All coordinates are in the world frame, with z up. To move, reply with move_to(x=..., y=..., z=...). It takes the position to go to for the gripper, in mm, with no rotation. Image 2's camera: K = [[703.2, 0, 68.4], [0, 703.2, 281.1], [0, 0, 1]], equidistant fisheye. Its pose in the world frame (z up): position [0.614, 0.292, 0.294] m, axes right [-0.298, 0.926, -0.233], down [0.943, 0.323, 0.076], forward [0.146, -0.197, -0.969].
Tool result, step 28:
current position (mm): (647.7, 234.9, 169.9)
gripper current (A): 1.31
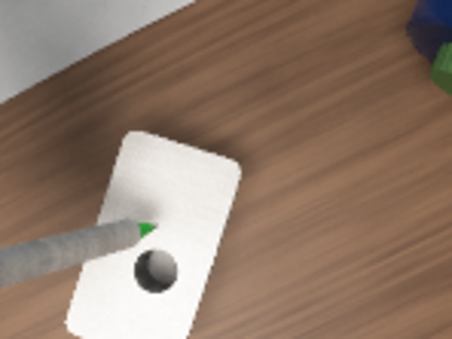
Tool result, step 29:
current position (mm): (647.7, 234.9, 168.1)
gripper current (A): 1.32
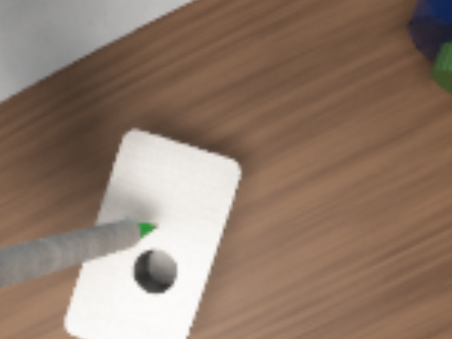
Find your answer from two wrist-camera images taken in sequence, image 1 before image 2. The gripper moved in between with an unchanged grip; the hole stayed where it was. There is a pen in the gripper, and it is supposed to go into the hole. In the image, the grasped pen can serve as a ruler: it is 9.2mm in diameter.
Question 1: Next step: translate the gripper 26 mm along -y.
move_to(x=647.7, y=208.9, z=168.1)

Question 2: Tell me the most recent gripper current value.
1.32 A

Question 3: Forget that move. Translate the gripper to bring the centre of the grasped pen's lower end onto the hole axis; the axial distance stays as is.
move_to(x=663.8, y=237.8, z=168.1)

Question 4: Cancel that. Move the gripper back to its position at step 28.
move_to(x=647.7, y=234.9, z=169.9)
